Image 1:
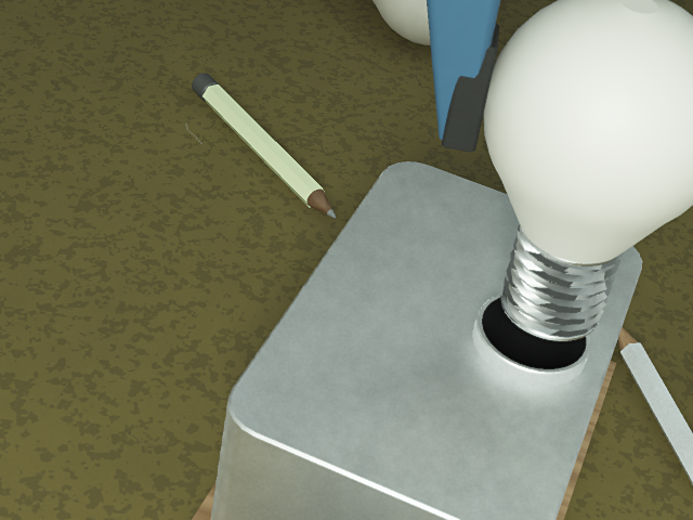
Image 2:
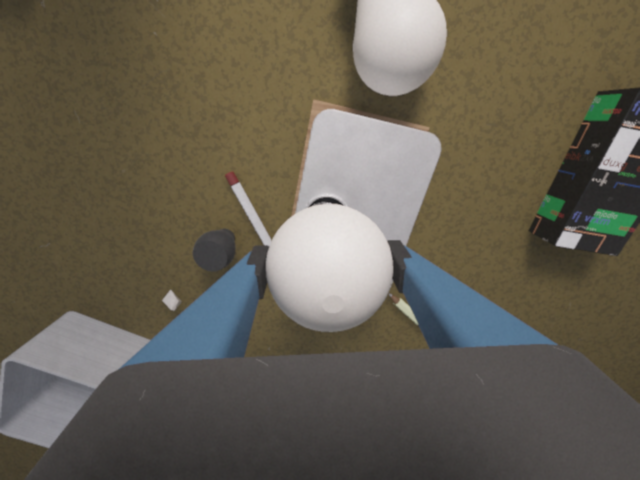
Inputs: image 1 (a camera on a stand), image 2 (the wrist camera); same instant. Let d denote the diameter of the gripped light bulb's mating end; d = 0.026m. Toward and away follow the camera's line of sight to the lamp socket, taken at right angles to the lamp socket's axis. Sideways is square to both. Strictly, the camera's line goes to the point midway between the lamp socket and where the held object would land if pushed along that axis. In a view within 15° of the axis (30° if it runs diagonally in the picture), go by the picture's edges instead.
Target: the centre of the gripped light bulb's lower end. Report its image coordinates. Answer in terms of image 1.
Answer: [549, 308]
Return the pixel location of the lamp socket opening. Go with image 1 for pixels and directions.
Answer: [534, 330]
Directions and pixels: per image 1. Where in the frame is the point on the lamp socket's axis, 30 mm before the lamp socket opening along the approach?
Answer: [566, 241]
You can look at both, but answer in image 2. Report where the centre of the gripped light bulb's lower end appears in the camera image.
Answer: [323, 221]
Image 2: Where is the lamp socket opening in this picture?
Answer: [326, 217]
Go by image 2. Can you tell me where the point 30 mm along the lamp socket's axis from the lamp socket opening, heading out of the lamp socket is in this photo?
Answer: [326, 234]
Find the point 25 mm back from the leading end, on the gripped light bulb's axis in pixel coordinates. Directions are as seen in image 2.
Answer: [325, 237]
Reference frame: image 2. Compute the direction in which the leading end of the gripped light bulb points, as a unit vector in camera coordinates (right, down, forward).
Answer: [-0.03, -0.40, 0.91]
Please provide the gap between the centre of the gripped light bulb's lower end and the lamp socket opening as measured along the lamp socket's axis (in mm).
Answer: 8
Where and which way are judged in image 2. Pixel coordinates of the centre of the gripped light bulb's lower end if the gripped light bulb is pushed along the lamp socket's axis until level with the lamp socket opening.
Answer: [323, 217]
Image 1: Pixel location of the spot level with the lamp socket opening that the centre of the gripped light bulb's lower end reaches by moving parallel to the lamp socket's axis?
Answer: [541, 332]
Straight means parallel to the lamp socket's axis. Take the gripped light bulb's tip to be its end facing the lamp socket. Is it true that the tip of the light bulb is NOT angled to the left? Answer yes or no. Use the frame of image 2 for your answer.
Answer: no
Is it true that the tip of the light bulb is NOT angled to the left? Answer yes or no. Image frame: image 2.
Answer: no
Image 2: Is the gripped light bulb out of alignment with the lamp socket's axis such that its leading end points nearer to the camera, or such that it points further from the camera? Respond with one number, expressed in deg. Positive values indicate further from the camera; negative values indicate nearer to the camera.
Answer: 0
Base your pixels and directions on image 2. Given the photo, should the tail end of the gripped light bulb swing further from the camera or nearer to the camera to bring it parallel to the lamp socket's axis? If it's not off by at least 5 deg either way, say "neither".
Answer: neither
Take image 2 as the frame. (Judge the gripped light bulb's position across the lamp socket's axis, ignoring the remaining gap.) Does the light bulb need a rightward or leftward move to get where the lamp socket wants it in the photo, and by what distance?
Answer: Rightward, 2 mm
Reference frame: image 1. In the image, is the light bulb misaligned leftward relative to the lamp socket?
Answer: No
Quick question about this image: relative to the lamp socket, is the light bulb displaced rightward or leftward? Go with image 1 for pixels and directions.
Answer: It's displaced rightward.
